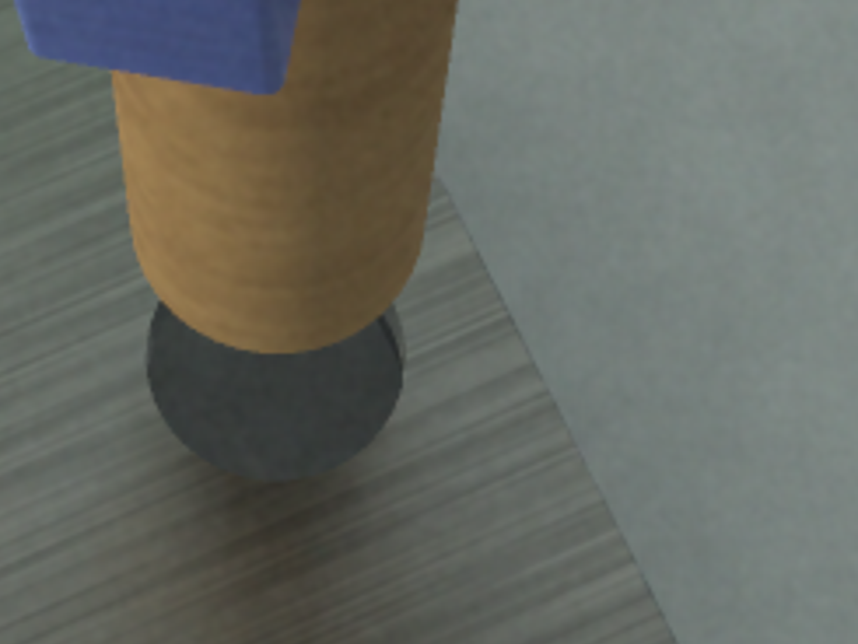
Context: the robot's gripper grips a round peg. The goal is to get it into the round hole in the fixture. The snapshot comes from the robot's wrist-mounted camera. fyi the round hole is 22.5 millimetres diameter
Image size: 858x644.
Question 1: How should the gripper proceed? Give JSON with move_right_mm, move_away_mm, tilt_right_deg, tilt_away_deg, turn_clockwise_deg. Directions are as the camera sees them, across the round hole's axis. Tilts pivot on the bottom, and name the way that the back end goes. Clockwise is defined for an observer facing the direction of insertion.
{"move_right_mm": 0.0, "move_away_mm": 0.0, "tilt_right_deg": 0, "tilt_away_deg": 0, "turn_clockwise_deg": 0}

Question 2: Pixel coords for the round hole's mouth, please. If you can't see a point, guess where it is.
(276,355)

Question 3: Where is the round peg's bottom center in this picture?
(277,222)

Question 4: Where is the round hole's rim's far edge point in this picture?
(277,233)

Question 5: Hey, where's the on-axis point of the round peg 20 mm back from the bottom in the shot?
(278,120)

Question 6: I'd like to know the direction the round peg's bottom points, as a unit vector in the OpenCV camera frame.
[-0.02, 0.27, 0.96]

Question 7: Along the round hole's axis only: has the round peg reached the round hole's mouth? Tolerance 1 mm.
no

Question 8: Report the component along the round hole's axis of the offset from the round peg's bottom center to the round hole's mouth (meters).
0.0322 m

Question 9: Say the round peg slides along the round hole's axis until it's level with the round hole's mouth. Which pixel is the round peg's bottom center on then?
(276,355)
